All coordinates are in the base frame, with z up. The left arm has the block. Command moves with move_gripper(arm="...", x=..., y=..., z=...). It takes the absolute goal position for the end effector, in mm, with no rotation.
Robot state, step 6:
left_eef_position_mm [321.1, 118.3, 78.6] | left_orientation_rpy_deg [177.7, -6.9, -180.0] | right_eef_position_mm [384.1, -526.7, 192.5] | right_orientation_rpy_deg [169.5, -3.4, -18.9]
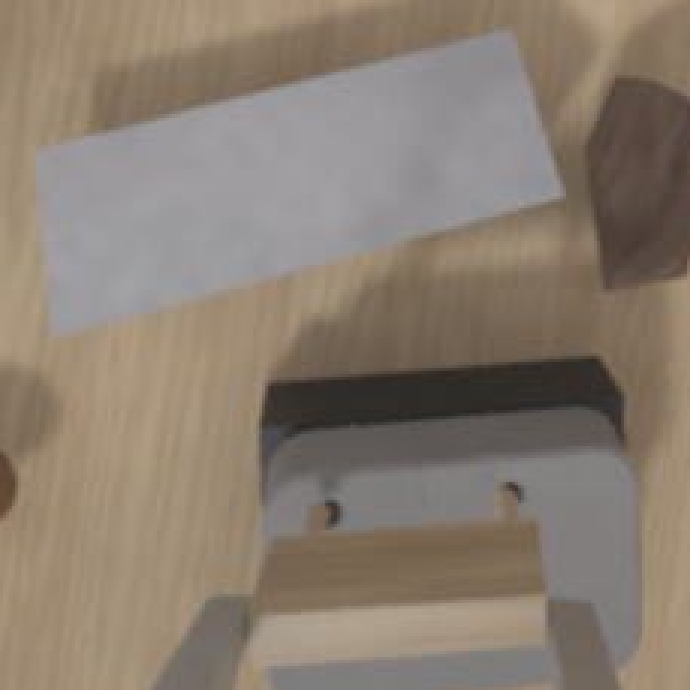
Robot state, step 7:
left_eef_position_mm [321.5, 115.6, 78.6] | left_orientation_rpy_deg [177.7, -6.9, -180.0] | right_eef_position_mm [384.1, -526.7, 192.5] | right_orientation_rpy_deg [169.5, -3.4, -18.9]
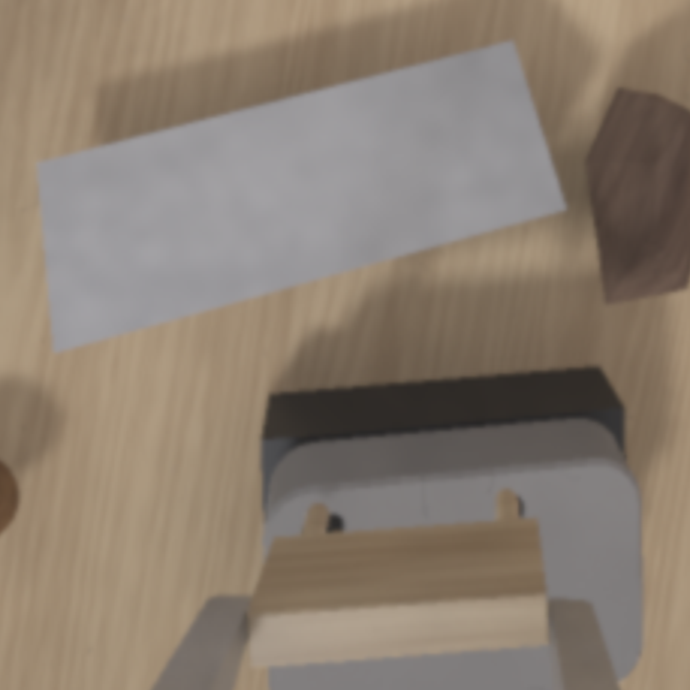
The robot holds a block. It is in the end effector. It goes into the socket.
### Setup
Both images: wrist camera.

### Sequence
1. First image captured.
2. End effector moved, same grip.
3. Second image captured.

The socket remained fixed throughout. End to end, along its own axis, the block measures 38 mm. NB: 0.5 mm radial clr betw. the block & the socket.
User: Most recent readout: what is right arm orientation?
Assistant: [169.5, -3.4, -18.9]
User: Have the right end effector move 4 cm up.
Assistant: move_gripper(arm="right", x=384.1, y=-526.7, z=232.5)
